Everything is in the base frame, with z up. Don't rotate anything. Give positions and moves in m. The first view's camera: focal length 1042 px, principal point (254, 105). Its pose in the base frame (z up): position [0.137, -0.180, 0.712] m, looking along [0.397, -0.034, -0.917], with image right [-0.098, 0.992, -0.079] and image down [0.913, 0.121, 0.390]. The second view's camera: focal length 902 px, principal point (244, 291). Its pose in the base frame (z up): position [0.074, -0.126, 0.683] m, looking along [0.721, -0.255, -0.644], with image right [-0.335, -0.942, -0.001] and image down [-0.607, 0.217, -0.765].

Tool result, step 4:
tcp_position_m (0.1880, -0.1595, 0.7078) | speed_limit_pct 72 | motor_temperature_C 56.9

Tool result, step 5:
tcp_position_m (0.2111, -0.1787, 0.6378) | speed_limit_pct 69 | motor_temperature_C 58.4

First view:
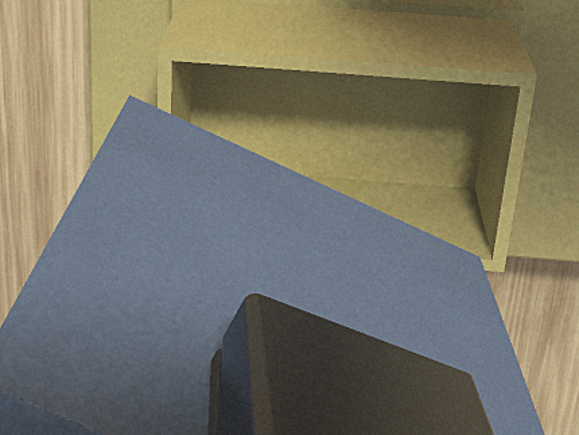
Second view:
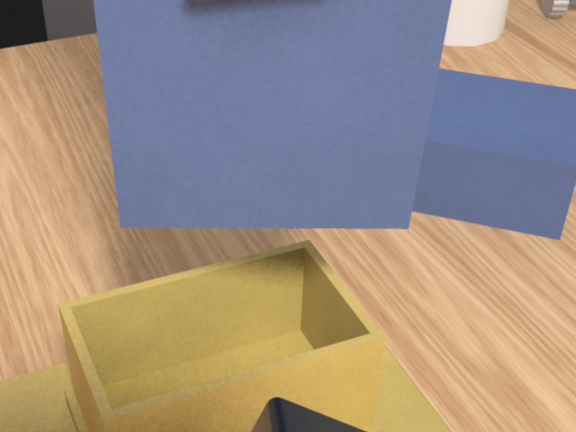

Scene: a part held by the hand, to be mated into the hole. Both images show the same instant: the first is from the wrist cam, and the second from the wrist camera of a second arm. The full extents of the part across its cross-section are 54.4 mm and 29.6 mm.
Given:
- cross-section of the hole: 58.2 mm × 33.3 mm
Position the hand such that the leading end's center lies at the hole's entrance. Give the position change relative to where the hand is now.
(-0.0006, 0.0105, -0.0343)

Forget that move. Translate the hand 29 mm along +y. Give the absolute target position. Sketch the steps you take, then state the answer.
Now at (0.2111, -0.1787, 0.6378)
Move by (0.0000, 0.0290, 0.0000)
x: 0.2111 + 0.0000 = 0.2111
y: -0.1787 + 0.0290 = -0.1497
z: 0.6378 + 0.0000 = 0.6378
So: (0.2111, -0.1497, 0.6378)

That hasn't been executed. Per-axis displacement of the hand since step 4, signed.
(0.0231, -0.0192, -0.0700)
